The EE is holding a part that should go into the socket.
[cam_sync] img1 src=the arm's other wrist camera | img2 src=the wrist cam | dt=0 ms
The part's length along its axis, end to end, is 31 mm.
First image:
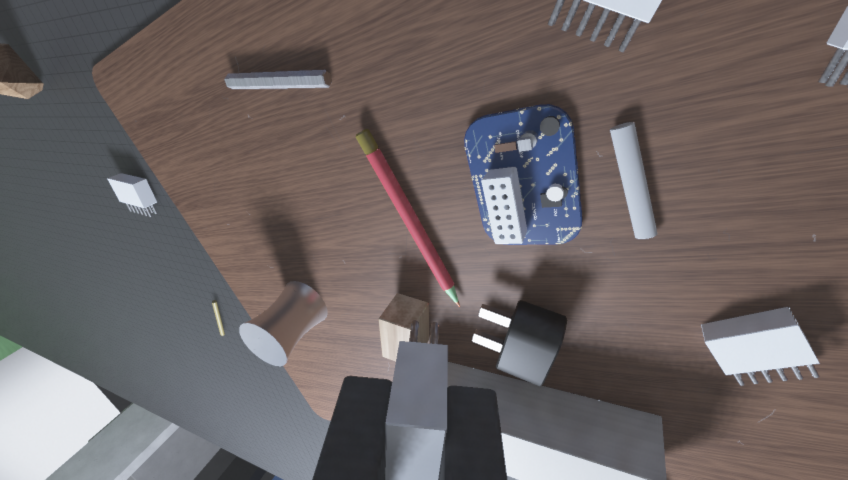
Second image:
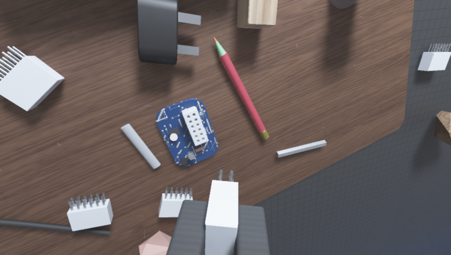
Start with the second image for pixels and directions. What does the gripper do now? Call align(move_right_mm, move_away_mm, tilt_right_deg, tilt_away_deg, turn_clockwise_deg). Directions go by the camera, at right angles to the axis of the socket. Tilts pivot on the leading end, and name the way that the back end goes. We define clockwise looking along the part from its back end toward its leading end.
align(0.0, -0.9, 21, 1, -19)
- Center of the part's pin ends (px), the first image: (421, 359)
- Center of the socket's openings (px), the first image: (502, 212)
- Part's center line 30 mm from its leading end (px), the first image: (412, 470)
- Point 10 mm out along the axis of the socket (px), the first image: (496, 223)
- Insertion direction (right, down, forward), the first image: [0.40, -0.52, 0.75]
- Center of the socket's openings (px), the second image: (196, 128)
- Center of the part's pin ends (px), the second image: (224, 190)
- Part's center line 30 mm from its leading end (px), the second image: (219, 249)
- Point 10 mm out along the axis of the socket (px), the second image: (198, 132)
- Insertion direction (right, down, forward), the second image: [-0.29, -0.35, 0.89]
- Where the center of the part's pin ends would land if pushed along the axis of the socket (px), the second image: (196, 129)
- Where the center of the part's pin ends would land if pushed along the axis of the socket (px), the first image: (501, 210)
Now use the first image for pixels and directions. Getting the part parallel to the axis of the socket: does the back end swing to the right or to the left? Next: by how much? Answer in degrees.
Left, 17 degrees
